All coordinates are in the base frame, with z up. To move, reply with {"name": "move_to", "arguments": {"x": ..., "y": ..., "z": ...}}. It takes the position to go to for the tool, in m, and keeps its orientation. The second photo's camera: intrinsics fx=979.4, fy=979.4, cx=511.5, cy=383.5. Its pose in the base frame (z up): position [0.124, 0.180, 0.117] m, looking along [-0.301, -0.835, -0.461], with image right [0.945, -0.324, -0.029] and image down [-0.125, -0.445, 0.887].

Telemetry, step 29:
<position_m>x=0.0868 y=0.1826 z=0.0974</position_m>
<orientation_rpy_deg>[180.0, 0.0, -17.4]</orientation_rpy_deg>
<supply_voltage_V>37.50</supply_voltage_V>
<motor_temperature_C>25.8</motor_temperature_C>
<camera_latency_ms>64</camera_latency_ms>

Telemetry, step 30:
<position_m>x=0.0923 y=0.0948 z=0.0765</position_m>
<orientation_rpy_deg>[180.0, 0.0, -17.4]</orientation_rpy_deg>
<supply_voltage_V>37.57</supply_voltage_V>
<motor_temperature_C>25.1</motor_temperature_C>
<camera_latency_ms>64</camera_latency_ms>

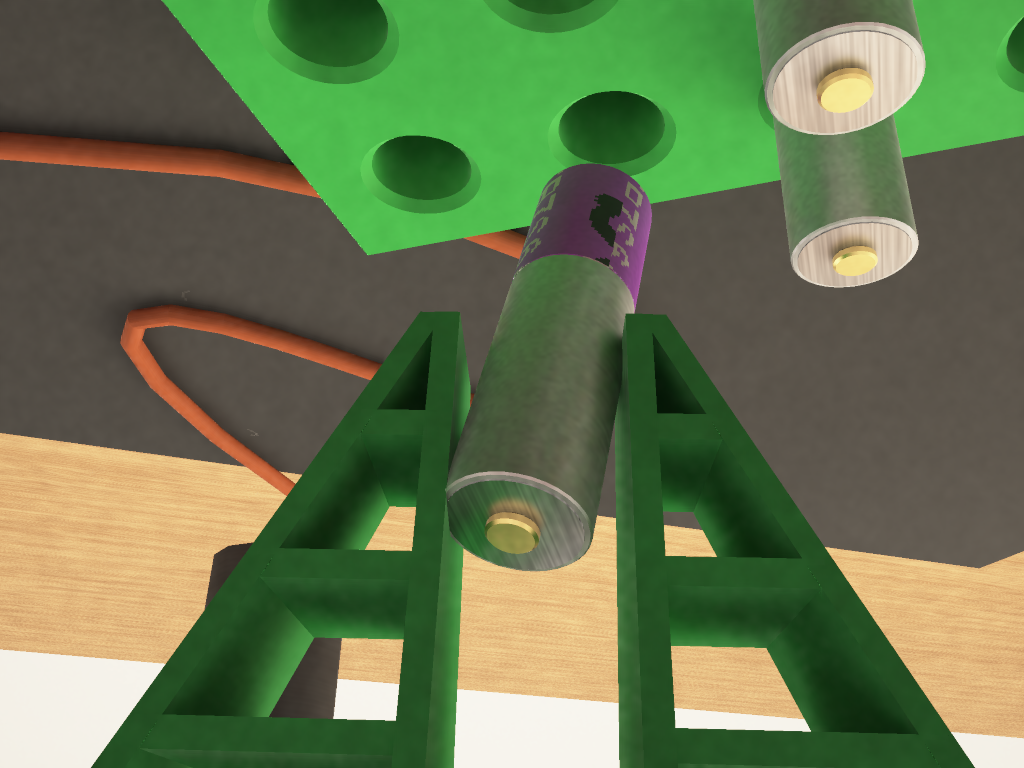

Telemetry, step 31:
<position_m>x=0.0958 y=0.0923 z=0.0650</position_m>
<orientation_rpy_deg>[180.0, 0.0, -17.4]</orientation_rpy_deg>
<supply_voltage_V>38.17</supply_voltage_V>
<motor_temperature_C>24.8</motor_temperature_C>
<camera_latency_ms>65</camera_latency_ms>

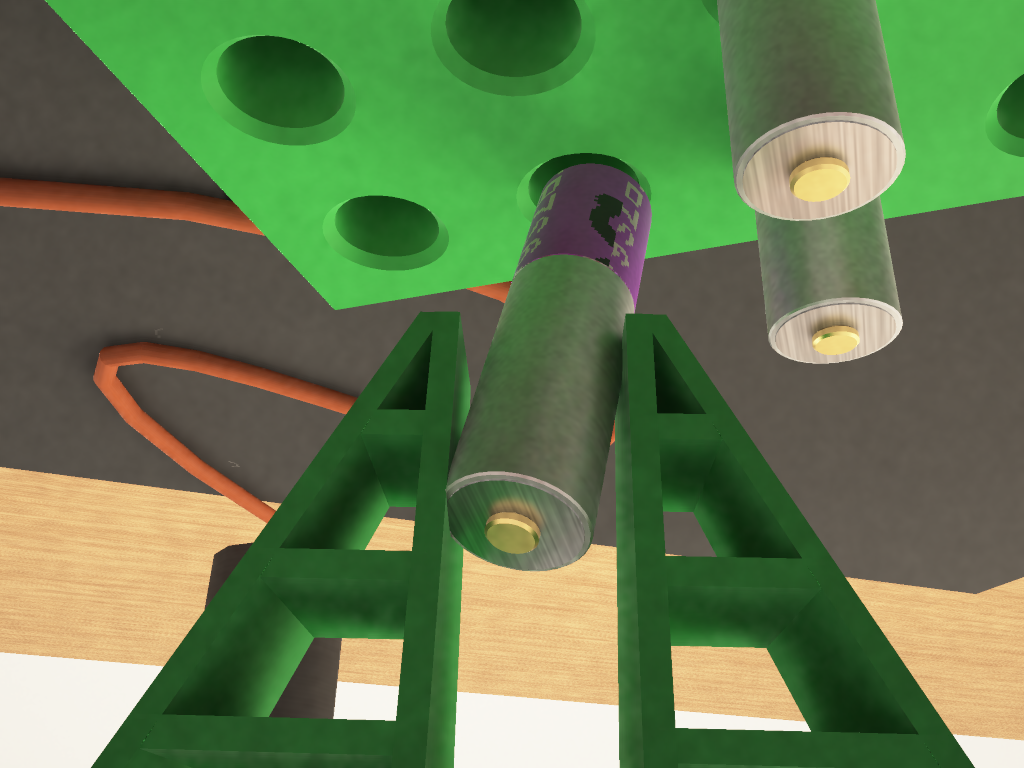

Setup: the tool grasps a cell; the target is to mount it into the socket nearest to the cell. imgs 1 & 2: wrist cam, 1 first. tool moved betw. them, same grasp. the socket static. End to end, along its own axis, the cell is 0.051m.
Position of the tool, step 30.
x=0.0923 y=0.0948 z=0.0765

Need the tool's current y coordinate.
0.0923
